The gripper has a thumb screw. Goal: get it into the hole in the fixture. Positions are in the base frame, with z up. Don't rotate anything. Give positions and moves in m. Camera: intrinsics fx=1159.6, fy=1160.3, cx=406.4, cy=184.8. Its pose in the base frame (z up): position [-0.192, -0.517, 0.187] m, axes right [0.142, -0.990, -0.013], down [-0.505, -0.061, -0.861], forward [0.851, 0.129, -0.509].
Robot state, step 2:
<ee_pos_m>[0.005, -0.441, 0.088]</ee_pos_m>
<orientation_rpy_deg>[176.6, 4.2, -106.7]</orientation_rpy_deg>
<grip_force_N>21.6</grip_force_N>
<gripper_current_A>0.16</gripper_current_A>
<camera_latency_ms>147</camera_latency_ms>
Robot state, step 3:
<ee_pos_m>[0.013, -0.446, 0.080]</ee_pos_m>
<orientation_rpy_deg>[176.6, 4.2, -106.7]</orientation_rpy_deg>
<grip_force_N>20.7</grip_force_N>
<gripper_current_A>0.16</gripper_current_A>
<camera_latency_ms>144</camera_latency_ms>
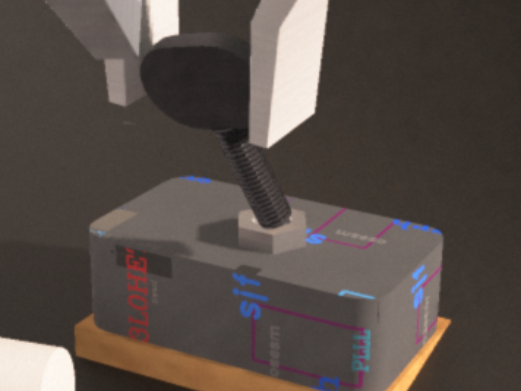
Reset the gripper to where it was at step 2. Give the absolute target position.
[0.005, -0.441, 0.088]

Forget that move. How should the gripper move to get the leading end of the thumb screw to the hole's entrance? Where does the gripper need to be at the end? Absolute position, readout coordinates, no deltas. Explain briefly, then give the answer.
Now at [0.013, -0.446, 0.080]
Move by [0.011, 0.004, -0.007]
x: 0.013 + 0.011 = 0.024
y: -0.446 + 0.004 = -0.442
z: 0.080 - 0.007 = 0.073
Final answer: [0.024, -0.442, 0.073]

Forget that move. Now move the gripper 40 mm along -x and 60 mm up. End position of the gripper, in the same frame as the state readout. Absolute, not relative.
[-0.027, -0.446, 0.140]
